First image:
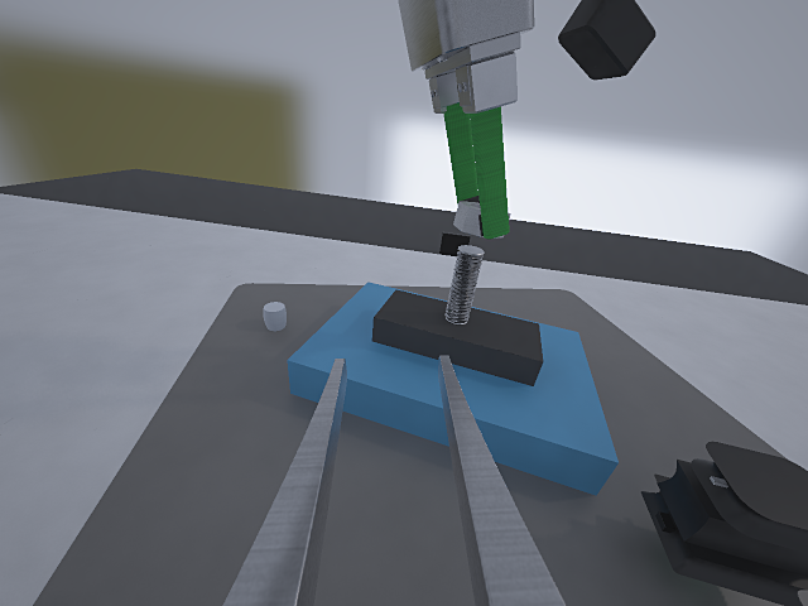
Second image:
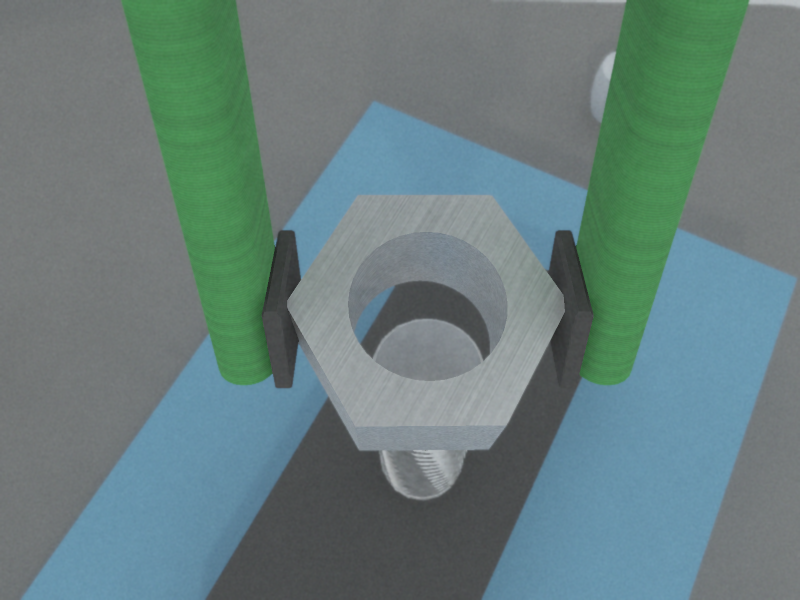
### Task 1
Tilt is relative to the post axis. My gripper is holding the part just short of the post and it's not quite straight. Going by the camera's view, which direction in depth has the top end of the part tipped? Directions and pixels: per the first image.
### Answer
Away from the camera
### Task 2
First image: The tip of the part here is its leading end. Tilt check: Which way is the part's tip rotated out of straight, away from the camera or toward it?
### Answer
The tip is rotated 4° toward the camera.
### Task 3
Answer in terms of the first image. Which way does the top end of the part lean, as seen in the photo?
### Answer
Right
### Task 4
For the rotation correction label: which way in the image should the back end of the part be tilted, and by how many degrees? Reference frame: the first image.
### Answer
Left, 4°
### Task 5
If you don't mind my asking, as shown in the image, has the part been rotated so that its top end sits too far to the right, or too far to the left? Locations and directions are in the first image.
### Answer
Its top end sits 4° too far to the right.
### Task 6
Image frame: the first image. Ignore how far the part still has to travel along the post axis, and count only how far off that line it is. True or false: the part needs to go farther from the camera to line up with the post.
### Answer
True
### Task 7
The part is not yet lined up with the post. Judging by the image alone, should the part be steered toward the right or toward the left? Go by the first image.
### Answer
Toward the left
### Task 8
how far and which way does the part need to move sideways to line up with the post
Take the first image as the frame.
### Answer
1.9 mm left
